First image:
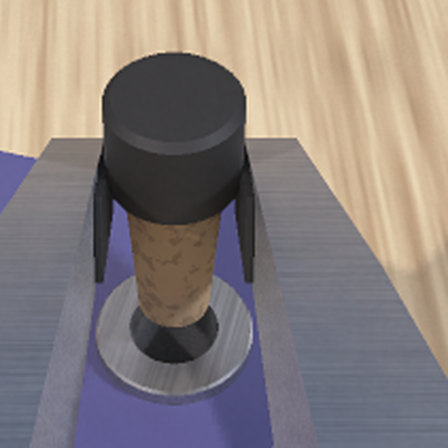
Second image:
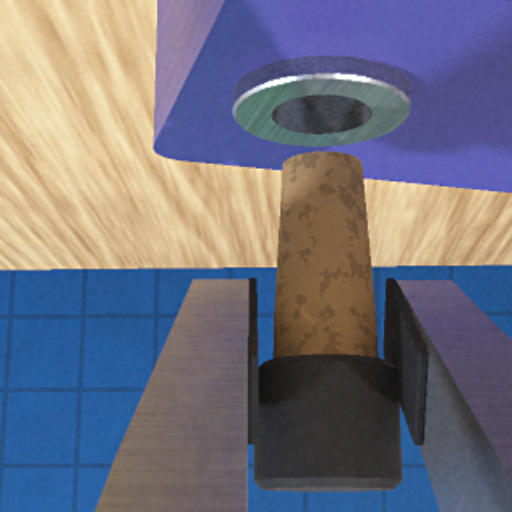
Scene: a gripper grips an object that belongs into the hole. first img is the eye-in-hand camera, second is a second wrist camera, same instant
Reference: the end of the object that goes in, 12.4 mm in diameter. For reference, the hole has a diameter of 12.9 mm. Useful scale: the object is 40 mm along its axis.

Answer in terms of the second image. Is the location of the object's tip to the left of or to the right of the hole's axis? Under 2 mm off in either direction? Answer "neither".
neither
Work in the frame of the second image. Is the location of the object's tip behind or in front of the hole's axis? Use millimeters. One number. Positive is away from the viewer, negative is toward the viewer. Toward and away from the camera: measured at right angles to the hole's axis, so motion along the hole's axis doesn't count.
0
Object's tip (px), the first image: [174, 297]
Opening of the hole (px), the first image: [174, 326]
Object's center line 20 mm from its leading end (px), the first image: [174, 205]
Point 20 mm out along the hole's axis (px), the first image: [174, 239]
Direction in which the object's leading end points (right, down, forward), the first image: [0.00, 0.70, 0.72]
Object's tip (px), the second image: [322, 165]
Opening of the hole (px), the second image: [321, 115]
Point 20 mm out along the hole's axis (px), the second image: [324, 265]
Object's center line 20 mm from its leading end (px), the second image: [324, 320]
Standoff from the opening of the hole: 7 mm
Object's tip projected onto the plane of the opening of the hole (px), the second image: [321, 115]
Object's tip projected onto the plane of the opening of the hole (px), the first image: [174, 326]
